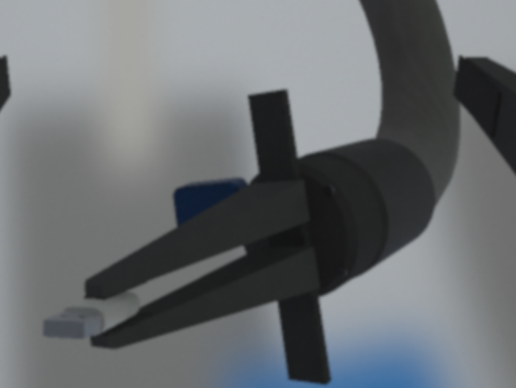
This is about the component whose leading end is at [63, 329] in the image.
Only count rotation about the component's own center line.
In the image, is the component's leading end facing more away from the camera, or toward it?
Toward
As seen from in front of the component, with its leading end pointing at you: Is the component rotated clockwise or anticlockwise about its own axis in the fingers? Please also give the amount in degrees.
6 degrees clockwise
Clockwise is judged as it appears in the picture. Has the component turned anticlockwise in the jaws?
No
